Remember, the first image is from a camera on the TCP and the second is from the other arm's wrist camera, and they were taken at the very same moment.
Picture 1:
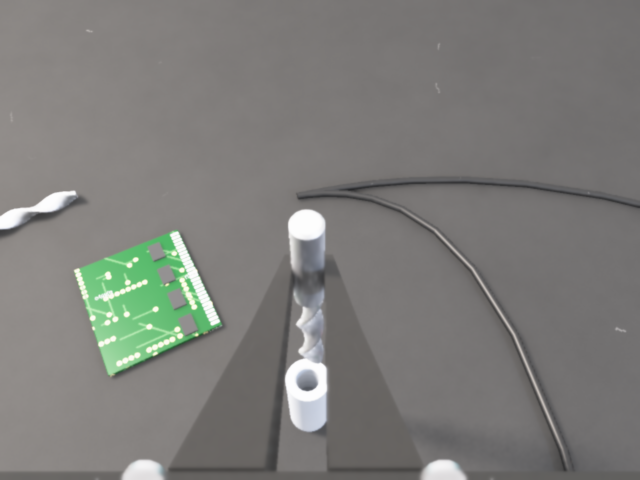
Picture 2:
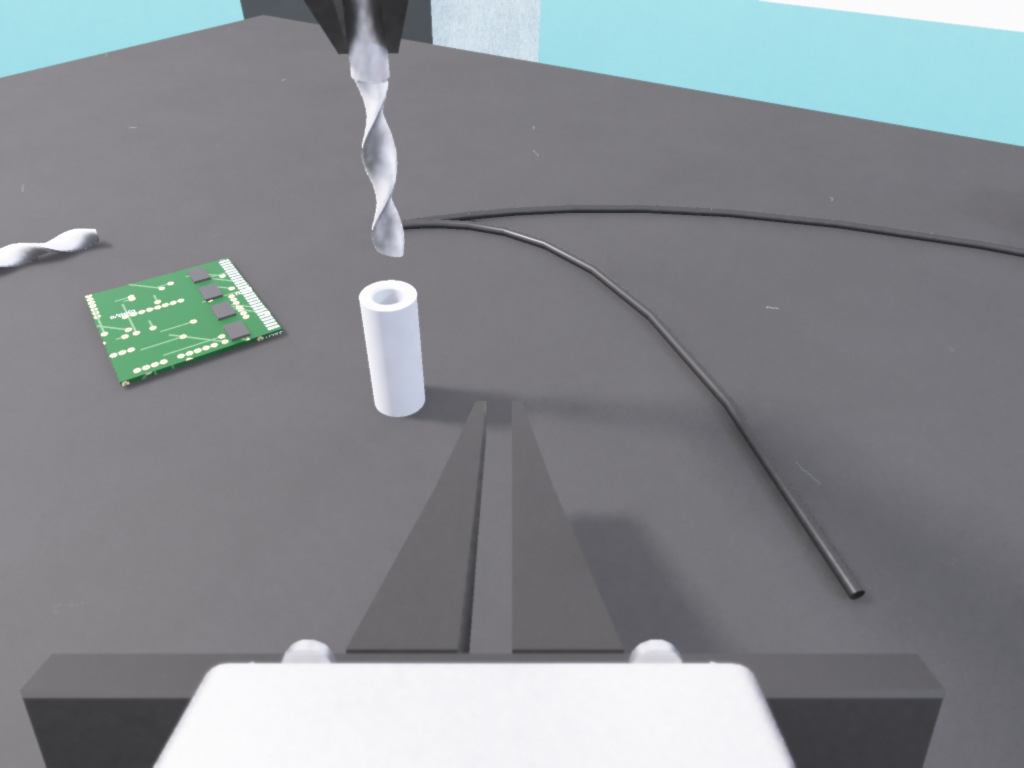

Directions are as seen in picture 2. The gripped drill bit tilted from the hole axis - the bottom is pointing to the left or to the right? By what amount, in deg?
0°

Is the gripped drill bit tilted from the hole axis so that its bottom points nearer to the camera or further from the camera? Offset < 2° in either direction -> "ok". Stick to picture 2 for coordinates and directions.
ok

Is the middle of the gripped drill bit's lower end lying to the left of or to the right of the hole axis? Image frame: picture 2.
right

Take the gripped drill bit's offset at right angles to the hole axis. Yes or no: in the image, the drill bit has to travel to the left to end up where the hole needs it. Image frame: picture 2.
Yes

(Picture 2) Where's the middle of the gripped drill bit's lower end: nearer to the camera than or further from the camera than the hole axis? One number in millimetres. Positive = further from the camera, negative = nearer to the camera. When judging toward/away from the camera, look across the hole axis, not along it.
4.0

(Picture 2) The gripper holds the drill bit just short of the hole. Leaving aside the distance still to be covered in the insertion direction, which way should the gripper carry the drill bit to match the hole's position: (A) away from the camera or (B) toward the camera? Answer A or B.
B
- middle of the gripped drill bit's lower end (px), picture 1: (311, 356)
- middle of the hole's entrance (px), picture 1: (307, 379)
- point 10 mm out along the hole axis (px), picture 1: (307, 368)
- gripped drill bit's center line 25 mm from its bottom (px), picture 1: (310, 323)
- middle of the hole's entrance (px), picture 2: (388, 295)
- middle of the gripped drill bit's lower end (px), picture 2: (389, 252)
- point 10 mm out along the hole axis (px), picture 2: (384, 261)
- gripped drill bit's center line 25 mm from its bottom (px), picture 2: (379, 155)
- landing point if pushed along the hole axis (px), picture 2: (393, 286)
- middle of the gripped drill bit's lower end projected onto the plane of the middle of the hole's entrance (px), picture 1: (311, 368)
